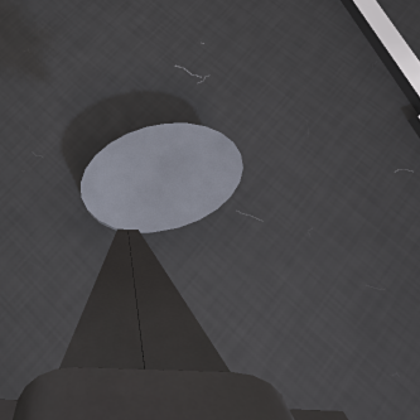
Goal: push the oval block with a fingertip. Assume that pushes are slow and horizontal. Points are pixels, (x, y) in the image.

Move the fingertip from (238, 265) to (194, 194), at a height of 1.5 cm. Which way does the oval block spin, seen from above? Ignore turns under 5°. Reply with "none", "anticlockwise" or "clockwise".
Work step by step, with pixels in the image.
In the image, it goes mostly up.
The center of mass is at (158, 179).
The push's line passes right of the center of mass.
Pushing up, right of the center of mass, turns it counterclockwise.
Answer: anticlockwise
